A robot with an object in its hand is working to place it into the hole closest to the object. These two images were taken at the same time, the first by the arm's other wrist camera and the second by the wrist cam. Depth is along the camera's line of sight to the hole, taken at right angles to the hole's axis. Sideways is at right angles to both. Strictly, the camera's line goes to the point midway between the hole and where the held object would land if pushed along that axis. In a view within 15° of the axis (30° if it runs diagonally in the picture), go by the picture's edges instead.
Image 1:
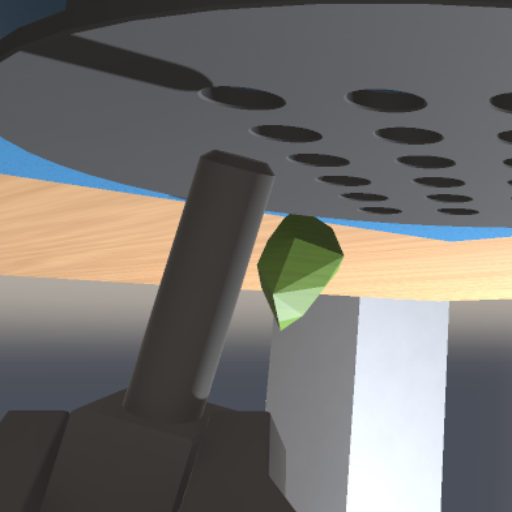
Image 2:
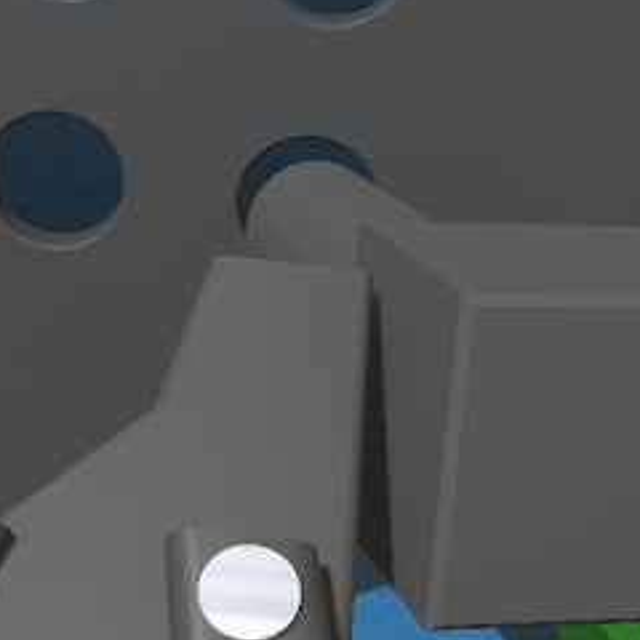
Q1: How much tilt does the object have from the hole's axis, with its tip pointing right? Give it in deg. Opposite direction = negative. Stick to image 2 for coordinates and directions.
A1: -16
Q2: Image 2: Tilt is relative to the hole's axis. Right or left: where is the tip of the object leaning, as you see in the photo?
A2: left
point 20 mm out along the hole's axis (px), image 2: [306, 300]
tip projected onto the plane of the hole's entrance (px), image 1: [246, 101]
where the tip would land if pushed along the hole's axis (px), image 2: [309, 189]
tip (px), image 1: [241, 156]
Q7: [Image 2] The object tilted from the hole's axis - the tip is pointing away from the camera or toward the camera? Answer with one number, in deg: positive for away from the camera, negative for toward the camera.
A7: 8
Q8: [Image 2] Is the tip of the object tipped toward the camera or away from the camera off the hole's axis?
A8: away
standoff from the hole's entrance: 8.5 mm
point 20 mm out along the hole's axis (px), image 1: [229, 232]
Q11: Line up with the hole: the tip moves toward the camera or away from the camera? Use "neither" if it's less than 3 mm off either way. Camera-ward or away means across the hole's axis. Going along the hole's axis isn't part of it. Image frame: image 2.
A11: neither
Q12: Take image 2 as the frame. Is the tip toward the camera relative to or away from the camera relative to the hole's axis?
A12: toward
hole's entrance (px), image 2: [307, 206]
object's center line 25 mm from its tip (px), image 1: [190, 320]
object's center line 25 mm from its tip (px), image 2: [410, 307]
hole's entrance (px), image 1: [242, 98]
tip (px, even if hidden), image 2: [308, 225]
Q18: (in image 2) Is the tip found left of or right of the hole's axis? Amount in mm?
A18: right, 0.1 mm
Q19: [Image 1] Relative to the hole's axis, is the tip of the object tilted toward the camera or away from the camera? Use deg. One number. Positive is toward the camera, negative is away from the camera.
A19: 14
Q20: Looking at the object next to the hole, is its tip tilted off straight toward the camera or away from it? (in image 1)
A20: Its tip is tilted off toward the camera.
